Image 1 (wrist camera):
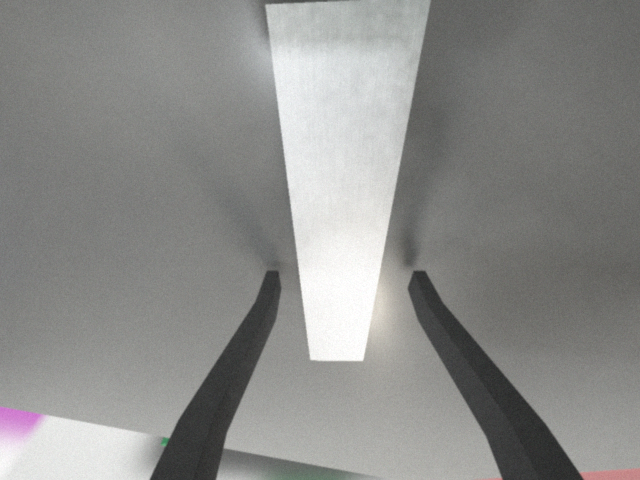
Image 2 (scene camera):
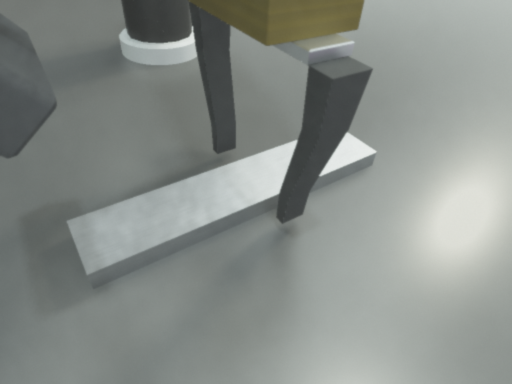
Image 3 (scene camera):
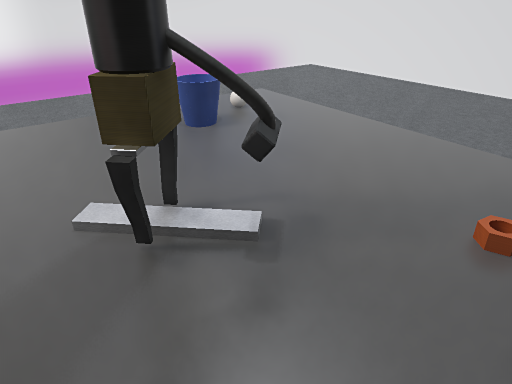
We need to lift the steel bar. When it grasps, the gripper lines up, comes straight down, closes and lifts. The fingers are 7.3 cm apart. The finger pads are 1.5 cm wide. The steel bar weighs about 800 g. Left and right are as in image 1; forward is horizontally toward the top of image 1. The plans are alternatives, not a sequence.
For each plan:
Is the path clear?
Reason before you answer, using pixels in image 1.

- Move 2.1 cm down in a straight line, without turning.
Path of the gripper's tip: [344, 279] to [342, 254]
Height above the table: 0.8 cm to -1.3 cm
After 0.9 cm, a finger hits the table at [403, 277].
Answer: No.

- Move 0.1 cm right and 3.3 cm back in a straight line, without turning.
Path of the gripper's tip: [344, 279] to [343, 312]
Height above the table: 0.8 cm to 0.8 cm
Nothing is in the way.
Answer: Yes.

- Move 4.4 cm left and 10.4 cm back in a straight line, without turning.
Path of the gripper's tip: [344, 279] to [284, 360]
Height above the table: 0.8 cm to 0.8 cm
After 4.6 cm, a finger hits the steel bar at [367, 333].
Answer: No.
